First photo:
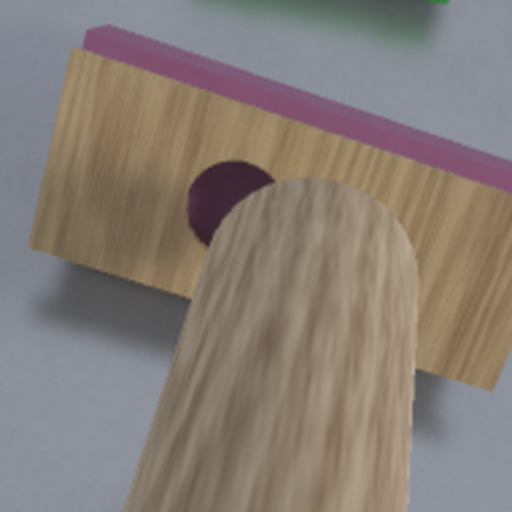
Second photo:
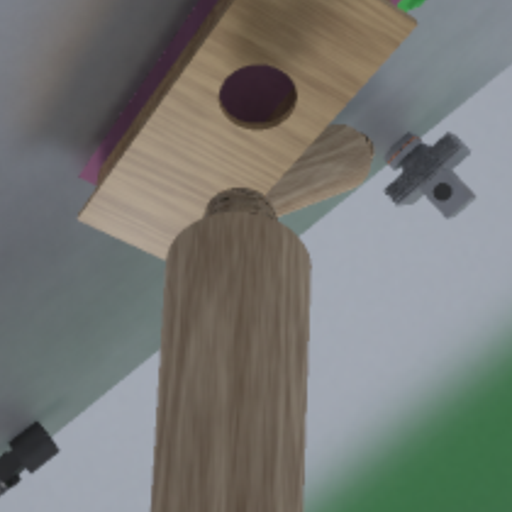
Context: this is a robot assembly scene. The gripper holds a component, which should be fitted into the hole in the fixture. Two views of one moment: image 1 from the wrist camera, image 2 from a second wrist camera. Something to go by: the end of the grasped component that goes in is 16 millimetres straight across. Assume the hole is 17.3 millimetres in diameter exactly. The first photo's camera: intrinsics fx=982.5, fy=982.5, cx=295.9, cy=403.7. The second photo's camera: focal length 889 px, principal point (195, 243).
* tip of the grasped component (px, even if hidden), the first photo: (317, 246)
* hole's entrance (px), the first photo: (235, 211)
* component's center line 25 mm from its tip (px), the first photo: (306, 304)
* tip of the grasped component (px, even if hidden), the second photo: (240, 216)
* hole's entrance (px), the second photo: (257, 98)
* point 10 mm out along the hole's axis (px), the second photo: (258, 125)
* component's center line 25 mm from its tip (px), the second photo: (236, 296)
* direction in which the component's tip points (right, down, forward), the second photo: [0.07, -0.63, 0.77]
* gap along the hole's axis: 24.0 mm
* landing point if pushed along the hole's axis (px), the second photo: (240, 146)
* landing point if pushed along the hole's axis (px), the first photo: (316, 211)
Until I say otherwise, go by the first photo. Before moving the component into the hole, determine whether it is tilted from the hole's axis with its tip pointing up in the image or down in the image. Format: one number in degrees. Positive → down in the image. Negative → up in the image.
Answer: -3
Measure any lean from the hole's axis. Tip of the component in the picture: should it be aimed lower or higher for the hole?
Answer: lower
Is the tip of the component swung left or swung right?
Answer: It's swung right.
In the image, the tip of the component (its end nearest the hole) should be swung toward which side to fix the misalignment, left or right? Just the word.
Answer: left
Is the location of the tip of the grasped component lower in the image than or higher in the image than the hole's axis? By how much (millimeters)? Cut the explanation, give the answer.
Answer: 0.1 mm higher
